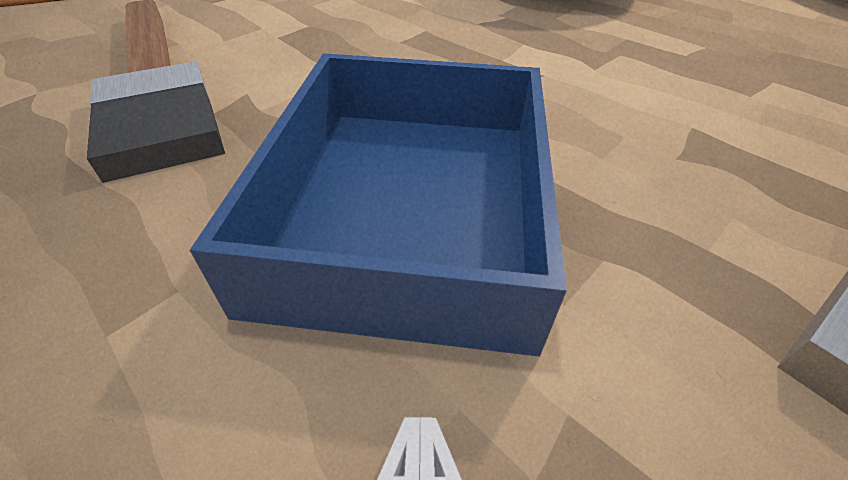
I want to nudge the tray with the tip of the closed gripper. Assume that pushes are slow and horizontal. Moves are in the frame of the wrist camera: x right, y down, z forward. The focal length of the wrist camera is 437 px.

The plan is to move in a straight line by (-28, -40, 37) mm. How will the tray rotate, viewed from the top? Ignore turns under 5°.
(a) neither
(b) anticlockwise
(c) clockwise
c
